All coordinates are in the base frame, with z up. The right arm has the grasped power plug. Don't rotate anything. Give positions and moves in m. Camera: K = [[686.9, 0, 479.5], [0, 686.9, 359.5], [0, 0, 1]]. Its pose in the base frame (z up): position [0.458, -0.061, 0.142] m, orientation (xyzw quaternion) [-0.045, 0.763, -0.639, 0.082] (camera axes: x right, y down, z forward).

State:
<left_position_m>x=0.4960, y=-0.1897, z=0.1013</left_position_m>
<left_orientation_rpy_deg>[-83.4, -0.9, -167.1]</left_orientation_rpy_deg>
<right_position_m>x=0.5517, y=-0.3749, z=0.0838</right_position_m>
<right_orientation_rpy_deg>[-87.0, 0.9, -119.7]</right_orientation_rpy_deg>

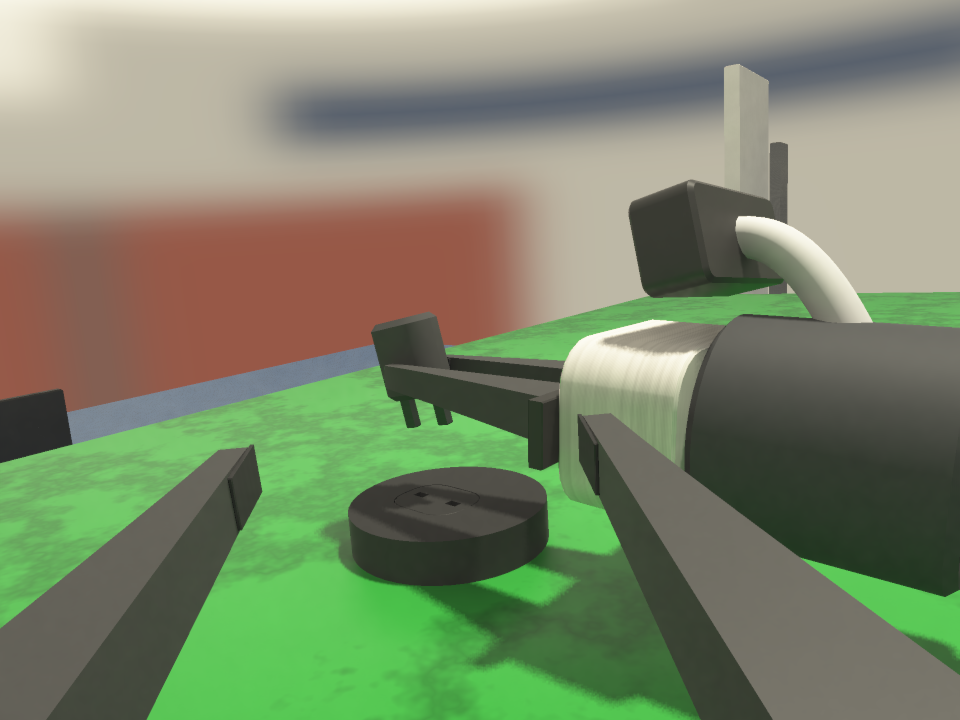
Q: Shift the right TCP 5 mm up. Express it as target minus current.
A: x=0.0000, y=0.0000, z=0.0050
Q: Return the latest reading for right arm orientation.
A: [-87.0, 0.9, -119.7]
